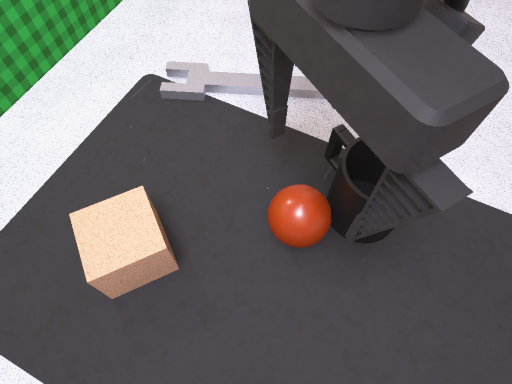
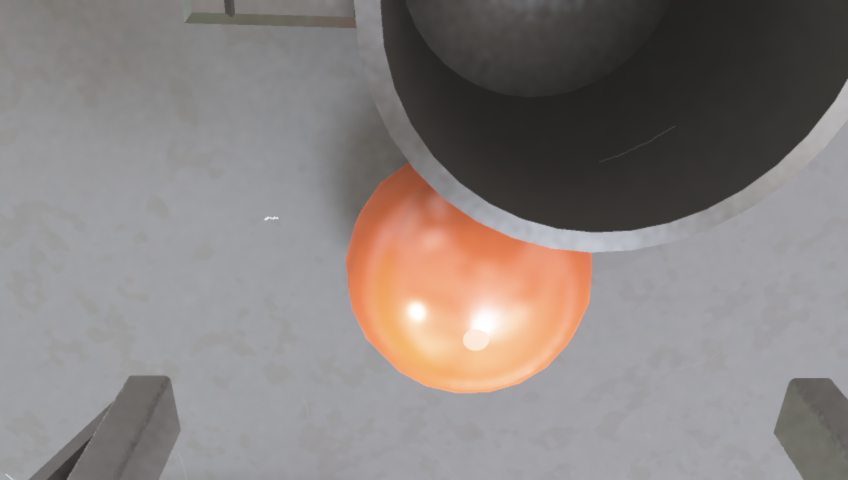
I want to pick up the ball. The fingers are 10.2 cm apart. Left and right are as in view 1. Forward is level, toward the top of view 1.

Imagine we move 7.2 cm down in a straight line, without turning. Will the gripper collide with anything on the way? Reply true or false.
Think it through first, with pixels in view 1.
Path of the gripper's tip: [312, 180] to [301, 218]
Height above the table: 8.6 cm to 1.4 cm
Nothing is in the way.
Answer: false
